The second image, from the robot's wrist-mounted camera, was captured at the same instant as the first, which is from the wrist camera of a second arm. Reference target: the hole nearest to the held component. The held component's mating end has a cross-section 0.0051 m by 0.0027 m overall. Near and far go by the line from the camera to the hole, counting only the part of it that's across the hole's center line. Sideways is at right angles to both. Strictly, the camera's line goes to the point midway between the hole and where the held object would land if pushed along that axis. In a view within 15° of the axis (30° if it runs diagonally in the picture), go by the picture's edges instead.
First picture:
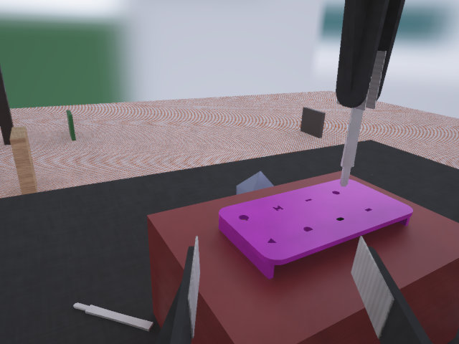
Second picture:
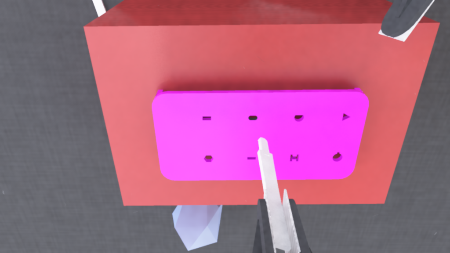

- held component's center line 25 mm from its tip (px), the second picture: (267, 167)
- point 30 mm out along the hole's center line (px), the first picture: (348, 177)
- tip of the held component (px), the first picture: (343, 186)
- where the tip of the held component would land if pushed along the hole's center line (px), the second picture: (258, 117)
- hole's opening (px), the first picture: (340, 219)
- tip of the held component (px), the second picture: (262, 139)
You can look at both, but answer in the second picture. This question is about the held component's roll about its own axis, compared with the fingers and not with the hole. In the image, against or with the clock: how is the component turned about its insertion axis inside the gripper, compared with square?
with the clock
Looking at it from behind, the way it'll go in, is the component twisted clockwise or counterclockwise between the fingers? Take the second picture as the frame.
clockwise
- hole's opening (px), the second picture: (252, 117)
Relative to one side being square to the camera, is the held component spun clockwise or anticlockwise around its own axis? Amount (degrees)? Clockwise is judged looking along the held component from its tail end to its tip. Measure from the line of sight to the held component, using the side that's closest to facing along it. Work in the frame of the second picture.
Hard to tell from this view: probably between 43° clockwise and 11° clockwise. A closer look or another angle would help.
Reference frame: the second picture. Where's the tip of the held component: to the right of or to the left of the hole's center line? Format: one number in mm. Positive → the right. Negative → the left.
3.4
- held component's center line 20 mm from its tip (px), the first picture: (348, 156)
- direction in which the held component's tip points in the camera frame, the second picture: [0.00, -0.50, 0.86]
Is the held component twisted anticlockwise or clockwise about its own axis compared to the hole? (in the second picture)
clockwise
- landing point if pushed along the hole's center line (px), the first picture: (337, 220)
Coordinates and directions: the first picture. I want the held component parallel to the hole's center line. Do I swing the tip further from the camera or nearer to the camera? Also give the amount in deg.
0°
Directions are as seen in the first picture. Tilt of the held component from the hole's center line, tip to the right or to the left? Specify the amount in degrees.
0°
